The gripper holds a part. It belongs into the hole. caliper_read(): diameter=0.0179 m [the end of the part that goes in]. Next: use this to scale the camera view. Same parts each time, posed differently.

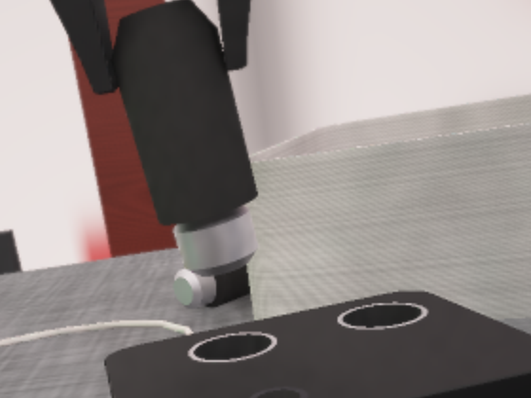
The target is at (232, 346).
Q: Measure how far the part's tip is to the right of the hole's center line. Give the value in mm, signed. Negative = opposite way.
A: 0.7
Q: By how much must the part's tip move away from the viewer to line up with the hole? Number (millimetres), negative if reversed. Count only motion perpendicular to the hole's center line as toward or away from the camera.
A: -5.5

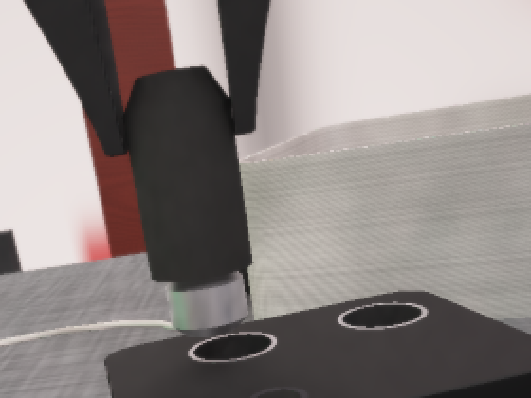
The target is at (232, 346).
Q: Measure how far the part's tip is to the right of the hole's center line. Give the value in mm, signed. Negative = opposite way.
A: -4.3
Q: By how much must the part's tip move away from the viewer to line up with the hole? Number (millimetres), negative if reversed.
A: -0.1

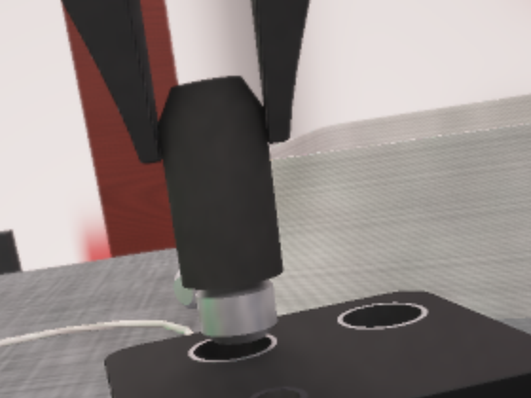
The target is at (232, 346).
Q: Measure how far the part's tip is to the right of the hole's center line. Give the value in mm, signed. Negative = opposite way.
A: 2.2
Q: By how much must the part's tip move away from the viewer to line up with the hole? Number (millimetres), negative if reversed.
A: -0.7

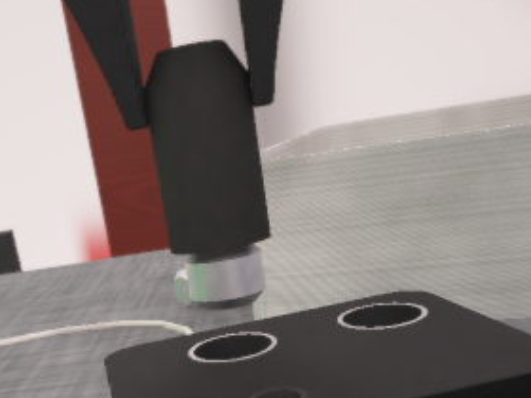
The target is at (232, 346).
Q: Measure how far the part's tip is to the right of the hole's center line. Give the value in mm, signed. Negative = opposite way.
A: 0.9
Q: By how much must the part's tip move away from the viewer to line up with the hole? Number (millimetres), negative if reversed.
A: -4.3

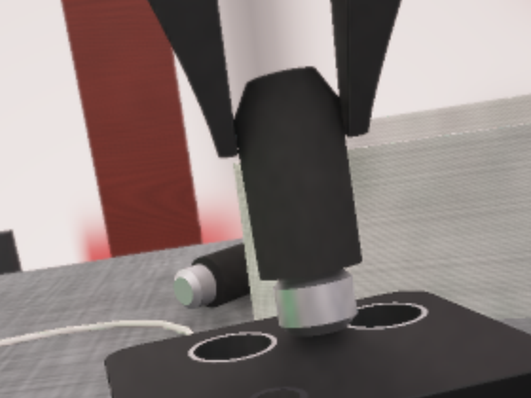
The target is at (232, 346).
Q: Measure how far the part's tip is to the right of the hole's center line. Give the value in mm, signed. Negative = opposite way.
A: 20.3

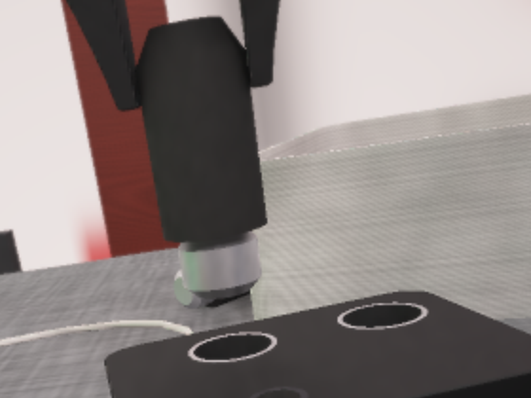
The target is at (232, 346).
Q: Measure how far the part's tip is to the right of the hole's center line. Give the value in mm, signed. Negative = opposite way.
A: 0.0
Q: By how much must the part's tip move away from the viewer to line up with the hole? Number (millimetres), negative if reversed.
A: 0.0

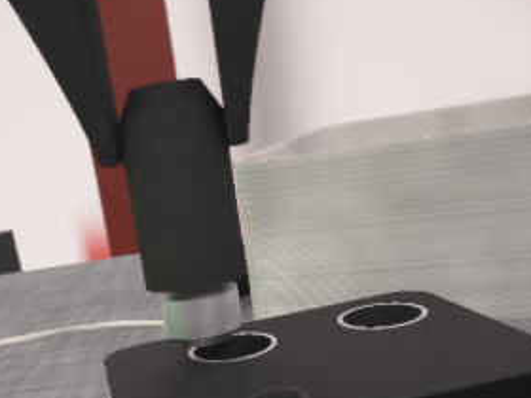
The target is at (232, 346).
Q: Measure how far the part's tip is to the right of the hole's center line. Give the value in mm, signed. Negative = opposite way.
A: -5.9
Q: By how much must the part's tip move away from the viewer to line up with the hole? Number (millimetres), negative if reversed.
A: 0.0

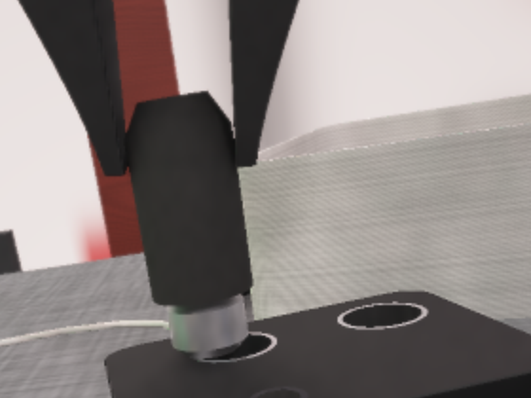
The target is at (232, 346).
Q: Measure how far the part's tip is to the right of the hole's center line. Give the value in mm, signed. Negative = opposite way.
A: -4.9
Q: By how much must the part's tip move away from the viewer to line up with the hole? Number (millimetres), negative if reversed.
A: 0.0
